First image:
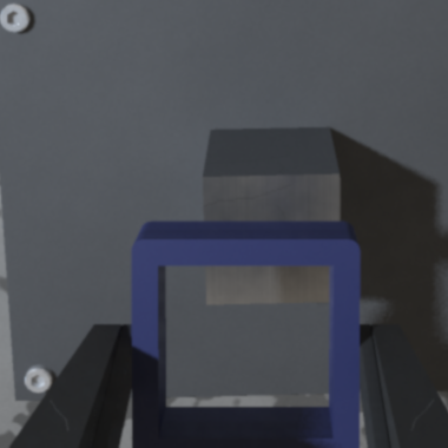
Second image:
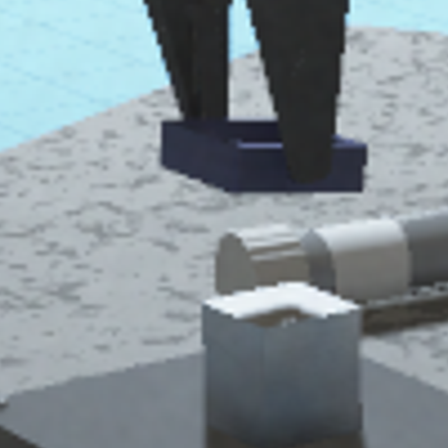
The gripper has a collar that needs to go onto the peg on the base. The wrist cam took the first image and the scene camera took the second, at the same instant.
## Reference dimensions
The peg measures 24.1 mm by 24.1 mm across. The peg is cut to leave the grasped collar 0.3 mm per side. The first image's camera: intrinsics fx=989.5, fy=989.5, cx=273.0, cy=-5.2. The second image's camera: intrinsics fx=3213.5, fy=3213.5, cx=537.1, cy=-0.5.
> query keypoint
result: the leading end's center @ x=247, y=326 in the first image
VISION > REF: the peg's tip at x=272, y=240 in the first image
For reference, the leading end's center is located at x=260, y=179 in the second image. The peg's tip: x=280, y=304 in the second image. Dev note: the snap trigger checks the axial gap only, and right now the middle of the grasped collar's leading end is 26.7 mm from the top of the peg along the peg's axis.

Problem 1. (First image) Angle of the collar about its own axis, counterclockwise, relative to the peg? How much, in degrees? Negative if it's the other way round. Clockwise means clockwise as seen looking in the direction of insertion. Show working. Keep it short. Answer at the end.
Across its leading end, its midline runs from x=141, y=326 to x=353, y=326
Matched to the peg, that would run from x=141, y=328 to x=353, y=324
So it's rolled about 1° clockwise
Answer: -1

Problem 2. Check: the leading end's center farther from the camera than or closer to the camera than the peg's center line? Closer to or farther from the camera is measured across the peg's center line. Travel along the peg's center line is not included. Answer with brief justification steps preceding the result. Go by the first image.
The first image: leading end at x=247, y=326, peg at x=272, y=240
The second image: leading end at x=260, y=179, peg at x=280, y=304
Let g be the gap along the axis, d the offset away from the first image's camera, and s the offset to the right in the first image
s ≈ -4.0 mm
In the first image it looks 12.5 mm out along the axis: 0.41 g + 0.91 d + 0.02 s = 12.5
In the second image it looks 26.2 mm out along the axis: 0.96 g - 0.15 d - 0.25 s = 26.2
Solving: g = 26.5 mm, d = 1.9 mm
Answer: Farther

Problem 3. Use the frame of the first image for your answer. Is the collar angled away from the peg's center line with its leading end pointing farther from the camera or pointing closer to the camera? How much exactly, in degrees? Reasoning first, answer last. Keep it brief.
If it were straight, the collar would be seen about 28° from end-on
It's seen about 21° from end-on
Its back end leans 28 - 21 = 7° closer to the camera, so its leading end points farther from the camera
Answer: Farther, 7°
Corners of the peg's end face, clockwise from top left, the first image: x=202, y=176, x=339, y=174, x=340, y=301, x=206, y=304
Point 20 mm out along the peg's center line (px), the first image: x=273, y=293
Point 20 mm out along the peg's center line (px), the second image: x=279, y=212
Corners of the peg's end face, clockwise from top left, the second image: x=201, y=301, x=296, y=281, x=360, y=307, x=264, y=328
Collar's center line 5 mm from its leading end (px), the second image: x=262, y=155
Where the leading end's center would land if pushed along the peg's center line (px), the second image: x=262, y=301
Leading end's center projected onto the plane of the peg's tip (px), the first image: x=249, y=250
